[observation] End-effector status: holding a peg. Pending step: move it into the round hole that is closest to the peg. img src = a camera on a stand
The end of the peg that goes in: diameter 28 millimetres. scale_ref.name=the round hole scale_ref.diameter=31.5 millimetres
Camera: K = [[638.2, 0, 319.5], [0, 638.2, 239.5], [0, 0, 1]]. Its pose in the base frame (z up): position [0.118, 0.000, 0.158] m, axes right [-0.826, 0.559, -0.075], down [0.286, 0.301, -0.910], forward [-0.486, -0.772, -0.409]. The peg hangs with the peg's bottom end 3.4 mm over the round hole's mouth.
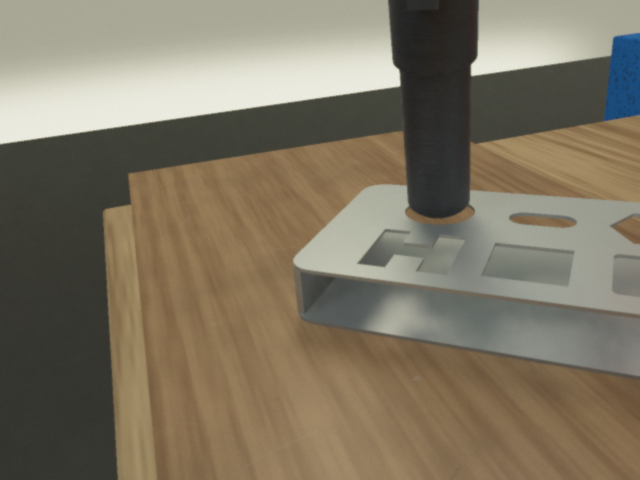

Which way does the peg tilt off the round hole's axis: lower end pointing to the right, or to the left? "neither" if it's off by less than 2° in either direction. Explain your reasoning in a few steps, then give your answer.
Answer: Lower end at (438, 202)
50 mm back along its center line: (435, 104)
If it were straight, that would be at (438, 92)
The difference has a component of 2.8 px to the left
At about 2.44 px/mm, that's 2.8 / 2.44 = 1.1 mm
Its upper end leans asin(1.1 / 50) = 1° that way, so its lower end points to the right
Answer: neither
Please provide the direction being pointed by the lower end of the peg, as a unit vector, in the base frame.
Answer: [-0.20, -0.18, -0.96]
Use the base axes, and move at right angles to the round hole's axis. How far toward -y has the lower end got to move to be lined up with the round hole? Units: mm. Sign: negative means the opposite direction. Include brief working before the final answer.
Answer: Move to the right ≈ 0.5 mm, along [-0.72, 0.69, 0.00]
Move further from the camera ≈ -2.3 mm, along [-0.69, -0.72, 0.00]
y: 0.5 × 0.69 + -2.3 × -0.72 = 2.0 mm
Answer: -2.0
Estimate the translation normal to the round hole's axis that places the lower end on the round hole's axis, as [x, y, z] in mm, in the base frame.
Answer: [1.3, 2.0, 0.0]
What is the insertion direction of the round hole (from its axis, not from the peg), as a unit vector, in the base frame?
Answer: [0.00, 0.00, -1.00]
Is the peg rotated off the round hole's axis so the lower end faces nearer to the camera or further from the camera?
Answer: Further
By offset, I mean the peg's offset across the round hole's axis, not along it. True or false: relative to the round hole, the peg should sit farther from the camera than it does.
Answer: False
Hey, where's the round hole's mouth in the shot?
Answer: (439, 211)
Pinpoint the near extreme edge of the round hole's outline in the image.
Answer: (439, 224)
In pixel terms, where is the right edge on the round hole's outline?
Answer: (475, 210)
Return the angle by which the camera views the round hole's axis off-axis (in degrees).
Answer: 68°
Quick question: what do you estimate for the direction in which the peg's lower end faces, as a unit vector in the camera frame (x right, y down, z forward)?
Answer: [0.14, 0.77, 0.63]
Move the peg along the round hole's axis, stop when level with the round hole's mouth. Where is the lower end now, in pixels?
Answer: (438, 209)
